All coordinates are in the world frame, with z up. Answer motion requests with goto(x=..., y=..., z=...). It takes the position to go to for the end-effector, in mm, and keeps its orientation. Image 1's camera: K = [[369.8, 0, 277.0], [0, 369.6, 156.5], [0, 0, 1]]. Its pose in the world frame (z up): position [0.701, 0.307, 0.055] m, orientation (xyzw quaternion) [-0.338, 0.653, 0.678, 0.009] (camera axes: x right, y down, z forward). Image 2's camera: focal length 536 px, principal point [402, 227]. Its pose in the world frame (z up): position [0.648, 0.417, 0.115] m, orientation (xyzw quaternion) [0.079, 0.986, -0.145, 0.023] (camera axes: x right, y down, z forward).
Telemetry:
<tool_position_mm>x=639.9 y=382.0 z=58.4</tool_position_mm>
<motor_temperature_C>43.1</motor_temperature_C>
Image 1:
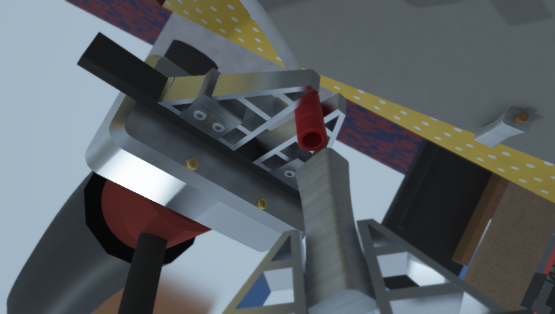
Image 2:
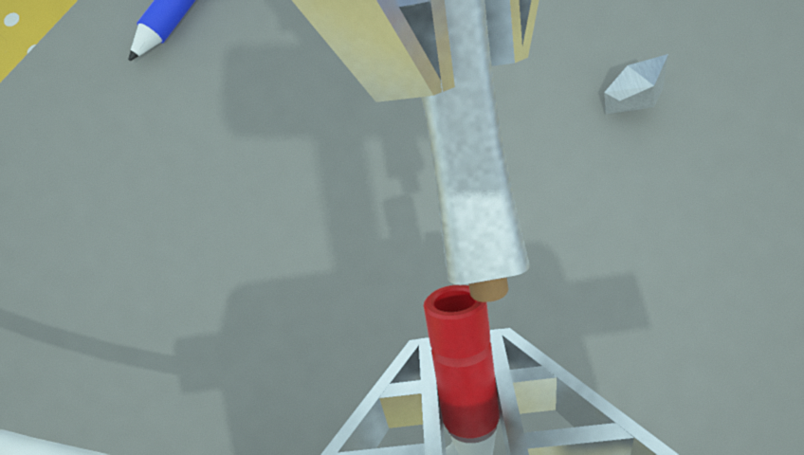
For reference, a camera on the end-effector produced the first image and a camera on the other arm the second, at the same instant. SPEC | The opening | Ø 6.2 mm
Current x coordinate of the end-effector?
639.9 mm

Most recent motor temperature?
43.1 C
